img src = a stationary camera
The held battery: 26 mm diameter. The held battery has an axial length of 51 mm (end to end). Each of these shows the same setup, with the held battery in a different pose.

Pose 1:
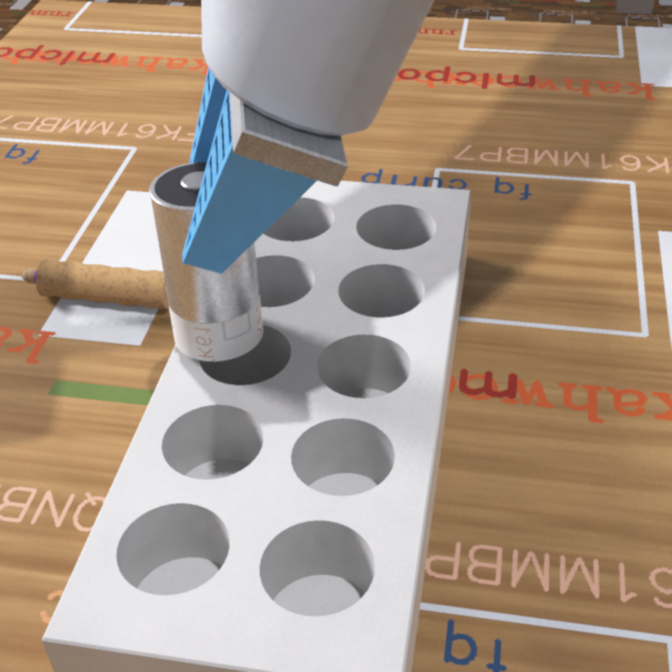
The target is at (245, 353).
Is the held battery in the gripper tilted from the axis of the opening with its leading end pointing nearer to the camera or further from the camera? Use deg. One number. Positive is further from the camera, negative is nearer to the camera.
-3

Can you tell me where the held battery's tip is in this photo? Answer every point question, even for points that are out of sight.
(219, 334)

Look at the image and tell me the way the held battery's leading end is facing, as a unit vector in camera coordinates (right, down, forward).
[0.03, 0.79, 0.61]

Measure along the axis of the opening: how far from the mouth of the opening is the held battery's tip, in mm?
1.2 mm

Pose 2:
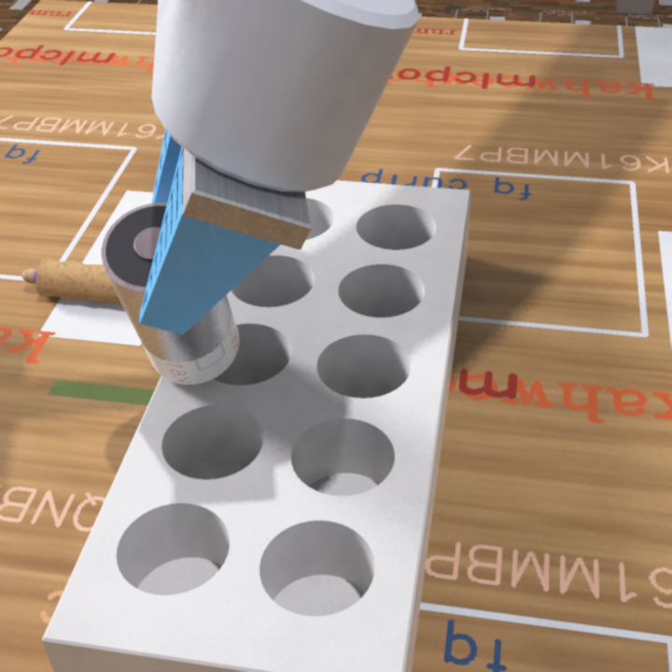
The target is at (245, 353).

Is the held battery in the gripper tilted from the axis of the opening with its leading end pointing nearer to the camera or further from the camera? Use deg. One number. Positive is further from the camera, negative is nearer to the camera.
19

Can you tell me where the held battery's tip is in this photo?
(194, 344)

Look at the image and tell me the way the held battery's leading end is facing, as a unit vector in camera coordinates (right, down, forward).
[0.07, 0.48, 0.87]

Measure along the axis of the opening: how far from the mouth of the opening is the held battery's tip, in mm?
5.5 mm

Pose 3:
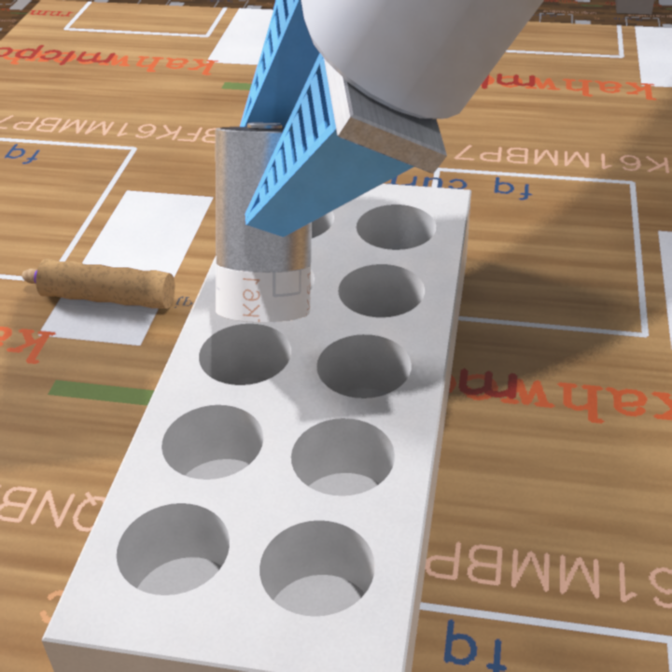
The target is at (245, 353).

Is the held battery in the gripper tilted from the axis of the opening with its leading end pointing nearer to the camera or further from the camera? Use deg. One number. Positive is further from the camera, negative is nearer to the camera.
-26

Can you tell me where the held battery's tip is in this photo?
(263, 312)

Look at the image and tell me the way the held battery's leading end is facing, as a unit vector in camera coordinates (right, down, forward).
[-0.03, 0.97, 0.25]

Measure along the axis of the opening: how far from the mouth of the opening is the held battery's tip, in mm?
15.9 mm

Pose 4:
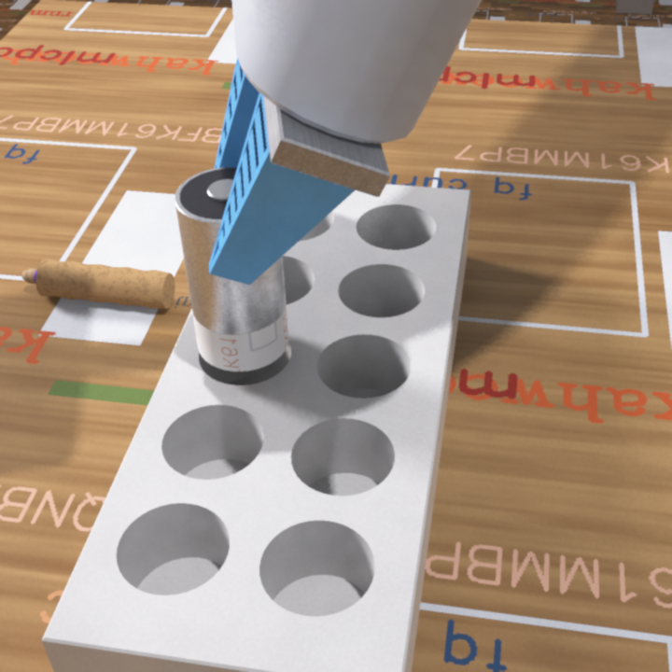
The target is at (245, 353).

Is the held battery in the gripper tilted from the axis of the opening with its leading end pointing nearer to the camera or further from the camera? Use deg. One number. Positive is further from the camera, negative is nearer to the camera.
0

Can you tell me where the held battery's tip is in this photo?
(243, 341)

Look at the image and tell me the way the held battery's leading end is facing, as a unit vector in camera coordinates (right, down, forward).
[0.03, 0.76, 0.65]

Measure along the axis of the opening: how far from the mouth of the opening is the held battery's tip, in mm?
4.6 mm

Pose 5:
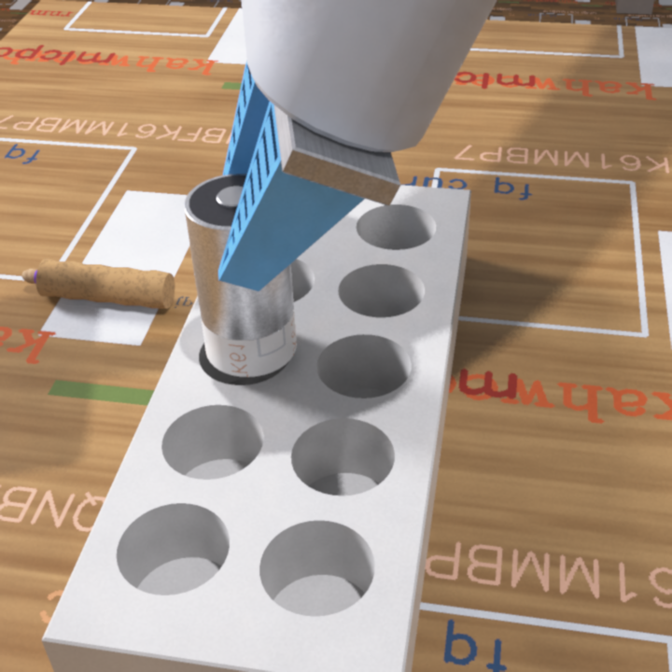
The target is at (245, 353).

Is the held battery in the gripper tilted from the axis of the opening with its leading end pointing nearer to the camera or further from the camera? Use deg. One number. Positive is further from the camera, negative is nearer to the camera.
0

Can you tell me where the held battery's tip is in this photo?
(251, 346)

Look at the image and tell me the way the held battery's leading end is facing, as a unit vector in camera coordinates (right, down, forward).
[0.03, 0.76, 0.65]

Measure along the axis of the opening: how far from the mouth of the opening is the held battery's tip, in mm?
2.4 mm

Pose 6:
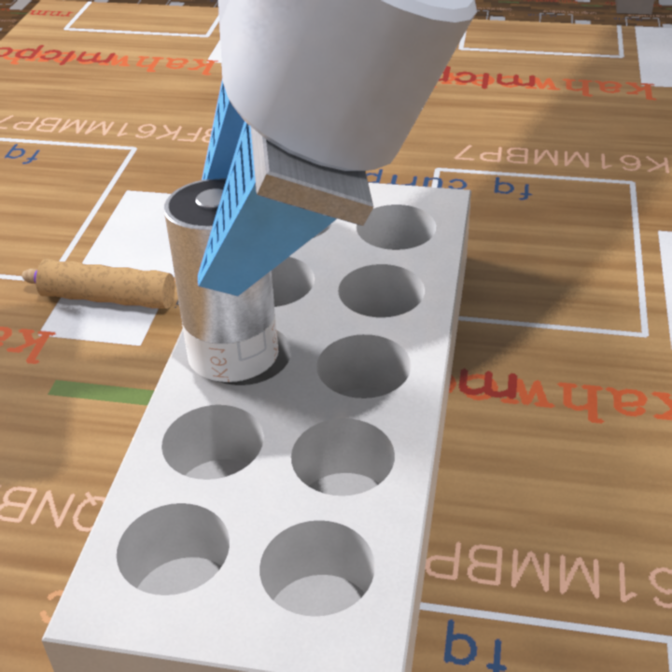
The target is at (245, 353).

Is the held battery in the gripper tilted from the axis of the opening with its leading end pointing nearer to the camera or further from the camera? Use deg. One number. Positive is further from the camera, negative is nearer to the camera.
-3

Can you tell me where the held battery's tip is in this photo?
(233, 353)

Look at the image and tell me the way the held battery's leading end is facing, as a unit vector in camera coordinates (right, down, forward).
[0.04, 0.79, 0.61]

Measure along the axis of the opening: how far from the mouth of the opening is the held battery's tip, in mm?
0.8 mm

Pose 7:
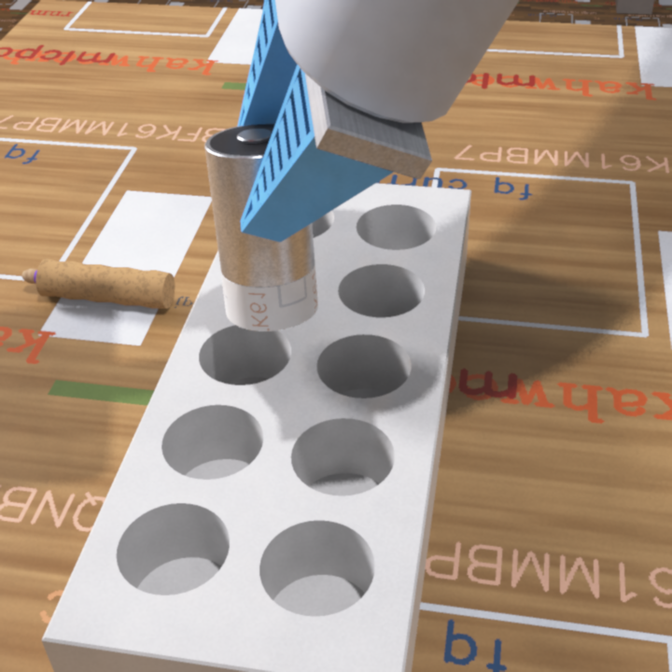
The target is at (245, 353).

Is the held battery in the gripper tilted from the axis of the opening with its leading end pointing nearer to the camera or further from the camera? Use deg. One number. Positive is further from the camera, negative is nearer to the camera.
-11

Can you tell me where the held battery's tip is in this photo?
(272, 309)

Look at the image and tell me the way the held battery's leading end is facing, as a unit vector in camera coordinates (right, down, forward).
[0.06, 0.86, 0.51]

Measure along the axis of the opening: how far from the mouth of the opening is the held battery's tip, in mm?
13.5 mm

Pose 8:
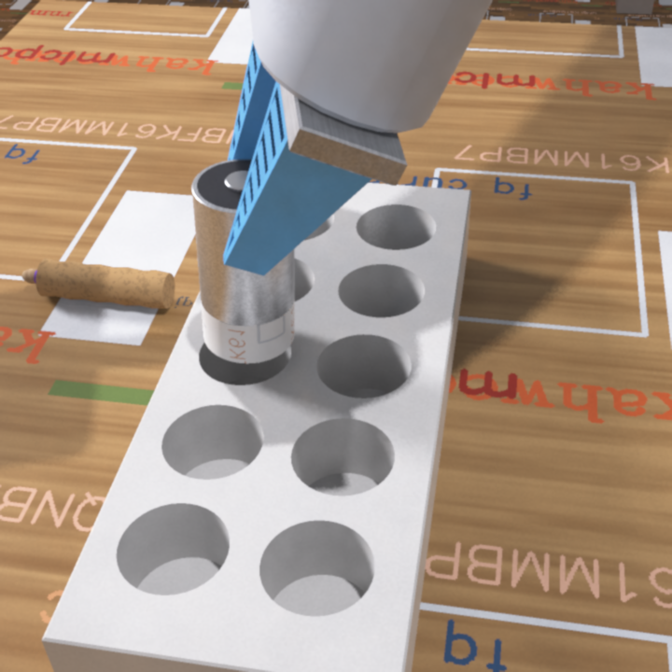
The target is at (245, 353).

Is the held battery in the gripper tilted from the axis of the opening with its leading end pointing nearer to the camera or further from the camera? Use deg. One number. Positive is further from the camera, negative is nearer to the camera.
0

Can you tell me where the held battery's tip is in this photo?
(249, 334)

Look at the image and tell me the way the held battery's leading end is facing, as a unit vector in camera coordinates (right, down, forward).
[-0.03, 0.76, 0.65]

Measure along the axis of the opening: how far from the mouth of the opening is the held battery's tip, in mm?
5.4 mm
